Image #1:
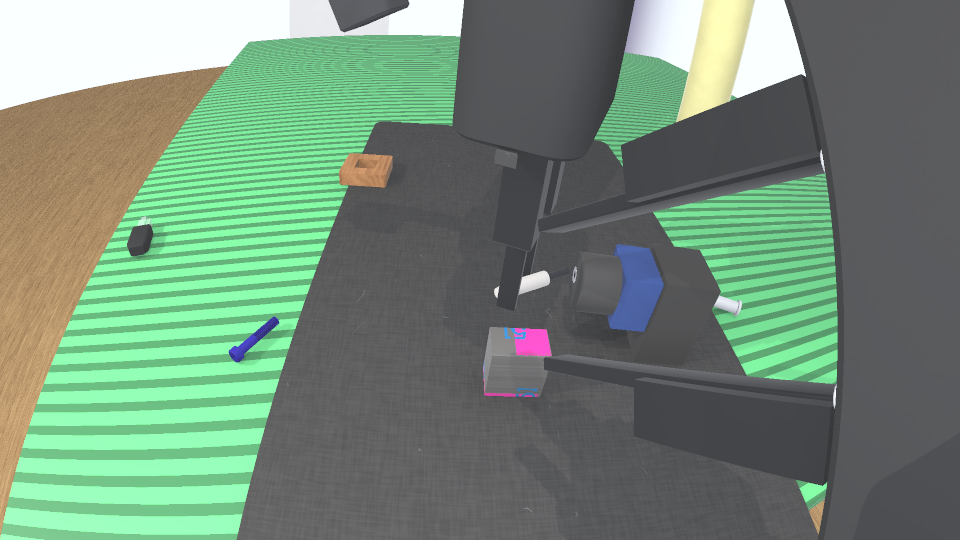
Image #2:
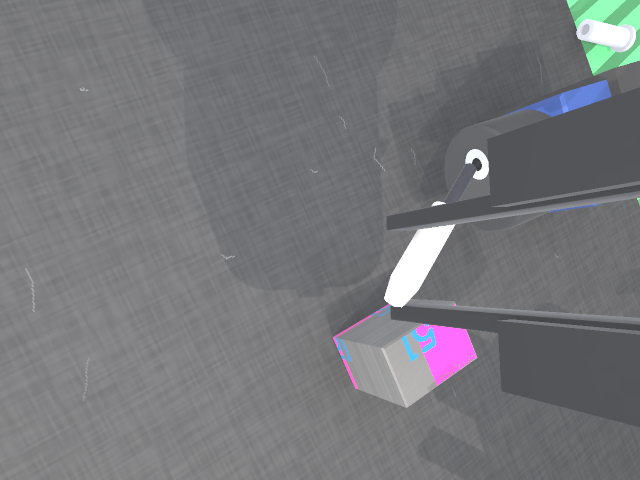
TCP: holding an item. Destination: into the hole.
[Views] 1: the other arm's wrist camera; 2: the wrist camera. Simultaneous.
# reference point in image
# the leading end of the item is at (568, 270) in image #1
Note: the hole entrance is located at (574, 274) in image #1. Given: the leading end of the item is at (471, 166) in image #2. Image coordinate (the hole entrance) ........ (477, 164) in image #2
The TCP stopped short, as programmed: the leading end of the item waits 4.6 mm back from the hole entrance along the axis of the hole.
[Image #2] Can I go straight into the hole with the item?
Not yet. Tilt the item's rear end 35° up in the image, pivoting on its leading end. Shift the item 2.4 mm away from the camera. Then guide it straight in.
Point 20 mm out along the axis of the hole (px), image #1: (542, 270)
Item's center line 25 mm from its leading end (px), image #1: (535, 281)
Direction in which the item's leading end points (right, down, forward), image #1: [0.85, -0.24, 0.47]
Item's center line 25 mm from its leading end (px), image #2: (435, 229)
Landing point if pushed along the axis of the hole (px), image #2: (482, 162)
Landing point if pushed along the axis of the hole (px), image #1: (575, 271)
